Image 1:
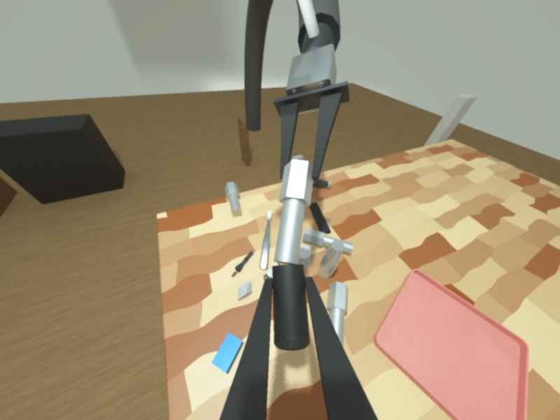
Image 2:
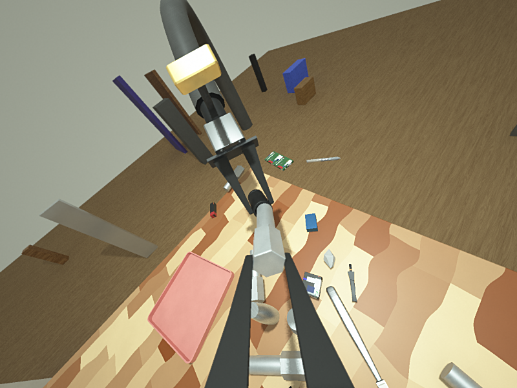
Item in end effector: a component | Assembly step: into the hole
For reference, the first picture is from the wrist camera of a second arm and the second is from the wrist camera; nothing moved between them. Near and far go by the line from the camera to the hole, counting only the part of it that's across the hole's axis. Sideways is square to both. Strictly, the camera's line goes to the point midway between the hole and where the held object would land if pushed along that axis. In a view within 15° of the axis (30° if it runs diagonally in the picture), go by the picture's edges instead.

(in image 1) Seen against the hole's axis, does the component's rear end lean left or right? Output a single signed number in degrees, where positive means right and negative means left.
11.6
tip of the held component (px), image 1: [285, 263]
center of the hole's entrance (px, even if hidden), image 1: [287, 265]
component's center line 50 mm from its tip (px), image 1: [293, 211]
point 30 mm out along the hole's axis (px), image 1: [286, 233]
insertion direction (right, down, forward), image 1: [0.04, 0.93, -0.35]
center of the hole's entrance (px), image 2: [263, 210]
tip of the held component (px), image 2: [264, 210]
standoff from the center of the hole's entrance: 2.4 mm
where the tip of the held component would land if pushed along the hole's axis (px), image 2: [264, 209]
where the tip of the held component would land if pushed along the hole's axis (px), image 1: [285, 265]
